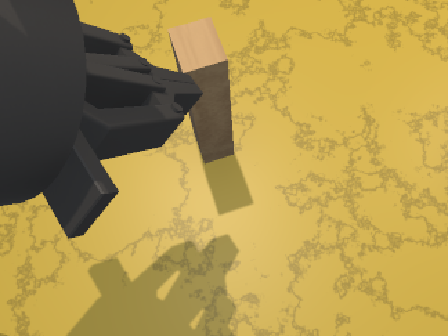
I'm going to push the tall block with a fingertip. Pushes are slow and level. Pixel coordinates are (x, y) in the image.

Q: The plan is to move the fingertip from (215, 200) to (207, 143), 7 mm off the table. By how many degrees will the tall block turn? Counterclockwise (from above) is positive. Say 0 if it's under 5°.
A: -42
